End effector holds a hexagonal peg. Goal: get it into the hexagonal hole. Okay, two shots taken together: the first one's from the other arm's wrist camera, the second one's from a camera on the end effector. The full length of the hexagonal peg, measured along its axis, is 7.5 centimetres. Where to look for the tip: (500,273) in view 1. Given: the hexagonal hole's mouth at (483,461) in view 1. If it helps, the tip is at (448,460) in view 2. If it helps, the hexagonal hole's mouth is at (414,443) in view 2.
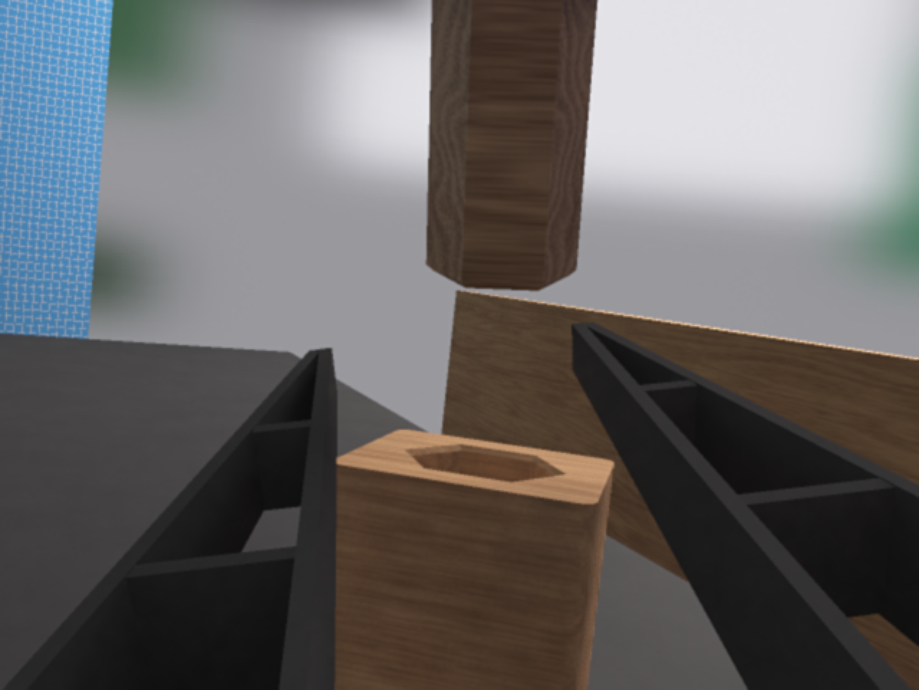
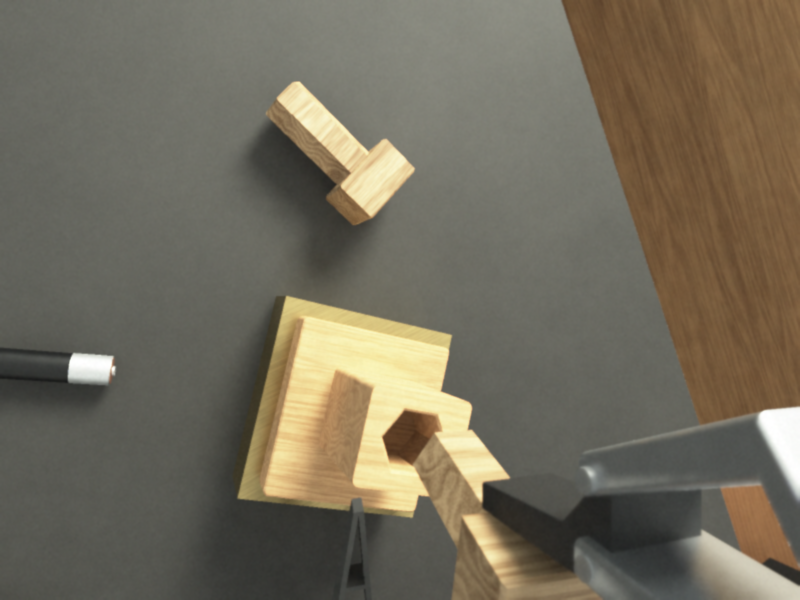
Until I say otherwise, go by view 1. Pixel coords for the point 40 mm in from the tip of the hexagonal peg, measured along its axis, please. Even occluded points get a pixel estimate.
(513,28)
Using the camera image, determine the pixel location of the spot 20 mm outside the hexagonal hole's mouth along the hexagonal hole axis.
(496,347)
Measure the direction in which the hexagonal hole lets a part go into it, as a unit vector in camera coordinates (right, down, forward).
[-0.10, 0.99, 0.08]
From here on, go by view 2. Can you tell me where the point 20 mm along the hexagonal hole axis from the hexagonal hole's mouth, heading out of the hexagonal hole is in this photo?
(435,456)
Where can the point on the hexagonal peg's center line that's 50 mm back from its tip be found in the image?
(516,563)
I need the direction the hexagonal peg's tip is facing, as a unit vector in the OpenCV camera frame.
[-0.28, -0.26, 0.92]
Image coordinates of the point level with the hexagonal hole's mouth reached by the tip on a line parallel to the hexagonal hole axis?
(413,438)
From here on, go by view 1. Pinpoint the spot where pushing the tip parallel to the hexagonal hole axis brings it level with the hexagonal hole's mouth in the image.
(480,459)
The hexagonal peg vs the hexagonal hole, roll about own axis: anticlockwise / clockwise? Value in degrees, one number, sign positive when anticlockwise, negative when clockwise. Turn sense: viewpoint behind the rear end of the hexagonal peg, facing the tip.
13
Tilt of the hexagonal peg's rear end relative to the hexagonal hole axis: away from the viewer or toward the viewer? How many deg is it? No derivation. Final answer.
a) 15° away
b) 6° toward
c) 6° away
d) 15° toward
d
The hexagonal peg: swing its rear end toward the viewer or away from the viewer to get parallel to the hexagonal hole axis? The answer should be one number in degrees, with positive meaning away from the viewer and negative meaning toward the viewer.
15
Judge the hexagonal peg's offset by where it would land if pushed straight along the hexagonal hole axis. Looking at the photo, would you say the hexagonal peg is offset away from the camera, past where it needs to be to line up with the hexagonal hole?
Yes
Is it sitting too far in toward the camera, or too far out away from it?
Too far out away from it
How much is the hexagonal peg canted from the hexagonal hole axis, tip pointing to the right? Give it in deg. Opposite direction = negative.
3
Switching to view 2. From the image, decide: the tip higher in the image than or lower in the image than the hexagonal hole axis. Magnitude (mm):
Higher, 2 mm
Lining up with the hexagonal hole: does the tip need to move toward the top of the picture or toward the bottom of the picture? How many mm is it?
Down, 2 mm
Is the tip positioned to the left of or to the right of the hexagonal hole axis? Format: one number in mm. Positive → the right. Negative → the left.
0
